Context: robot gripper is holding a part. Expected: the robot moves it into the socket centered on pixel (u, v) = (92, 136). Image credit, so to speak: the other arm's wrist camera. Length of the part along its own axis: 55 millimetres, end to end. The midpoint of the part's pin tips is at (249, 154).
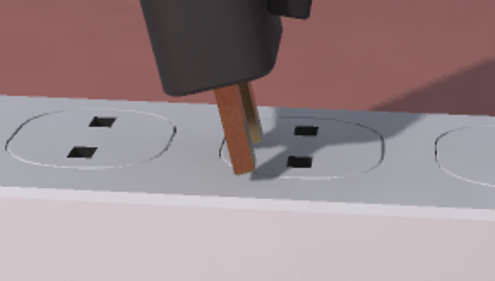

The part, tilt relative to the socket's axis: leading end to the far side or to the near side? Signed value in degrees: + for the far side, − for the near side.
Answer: -4
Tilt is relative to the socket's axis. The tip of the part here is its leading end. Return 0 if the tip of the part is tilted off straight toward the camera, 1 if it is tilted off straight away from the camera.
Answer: 0
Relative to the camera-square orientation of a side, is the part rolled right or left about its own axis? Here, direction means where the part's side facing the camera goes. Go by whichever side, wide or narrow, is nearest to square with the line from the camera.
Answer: left
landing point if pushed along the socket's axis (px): (249, 165)
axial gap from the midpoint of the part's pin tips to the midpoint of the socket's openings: 2 mm
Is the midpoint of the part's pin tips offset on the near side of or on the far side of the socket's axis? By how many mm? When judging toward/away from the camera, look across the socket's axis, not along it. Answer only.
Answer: near side, 20 mm
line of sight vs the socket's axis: 73°
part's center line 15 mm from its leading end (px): (232, 82)
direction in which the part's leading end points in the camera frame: [0.23, 0.88, 0.41]
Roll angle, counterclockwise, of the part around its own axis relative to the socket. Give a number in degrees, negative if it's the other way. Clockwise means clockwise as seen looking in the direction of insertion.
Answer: 2
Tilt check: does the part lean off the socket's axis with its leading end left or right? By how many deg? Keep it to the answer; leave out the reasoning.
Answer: right, 14°
